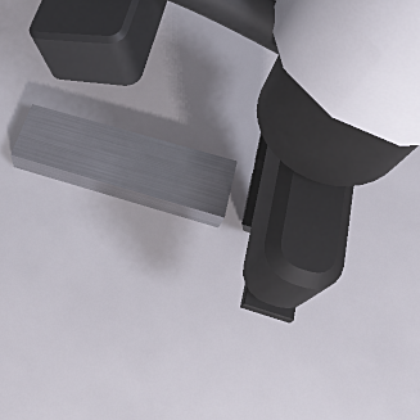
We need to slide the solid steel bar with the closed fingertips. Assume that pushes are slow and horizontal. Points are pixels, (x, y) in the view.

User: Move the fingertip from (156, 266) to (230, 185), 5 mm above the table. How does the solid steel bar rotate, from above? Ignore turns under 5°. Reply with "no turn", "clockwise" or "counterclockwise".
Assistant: counterclockwise
